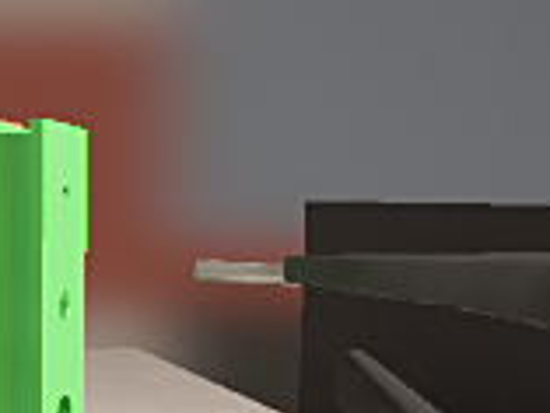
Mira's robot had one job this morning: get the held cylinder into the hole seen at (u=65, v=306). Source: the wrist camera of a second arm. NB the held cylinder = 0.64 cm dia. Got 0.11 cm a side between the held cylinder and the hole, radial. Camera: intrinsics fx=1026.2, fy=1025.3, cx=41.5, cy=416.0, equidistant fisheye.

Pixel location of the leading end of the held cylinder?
[196, 270]
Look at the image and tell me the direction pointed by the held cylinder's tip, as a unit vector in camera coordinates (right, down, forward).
[-0.93, -0.08, 0.35]
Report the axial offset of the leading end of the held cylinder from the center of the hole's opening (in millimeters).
32.2 mm
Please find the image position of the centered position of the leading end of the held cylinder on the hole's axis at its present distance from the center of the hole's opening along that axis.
[169, 310]
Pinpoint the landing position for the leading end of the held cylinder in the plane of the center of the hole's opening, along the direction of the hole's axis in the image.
[100, 267]
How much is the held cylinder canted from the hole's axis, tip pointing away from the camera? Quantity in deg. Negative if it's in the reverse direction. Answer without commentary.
0
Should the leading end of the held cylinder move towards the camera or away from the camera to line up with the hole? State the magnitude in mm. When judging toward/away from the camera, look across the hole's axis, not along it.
Unclear from this view: probably between 43.0 mm towards and 29.0 mm towards. I'd look again from closer, or from another side.
